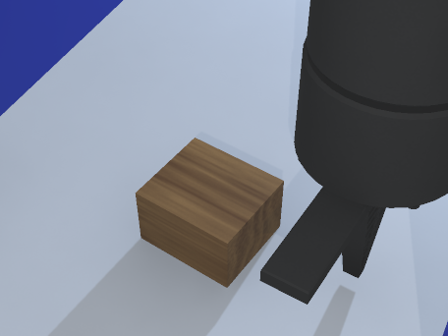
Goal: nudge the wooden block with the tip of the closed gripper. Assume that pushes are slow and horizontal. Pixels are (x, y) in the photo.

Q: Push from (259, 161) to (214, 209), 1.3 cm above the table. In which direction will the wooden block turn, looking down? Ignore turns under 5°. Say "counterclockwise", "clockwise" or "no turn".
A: no turn
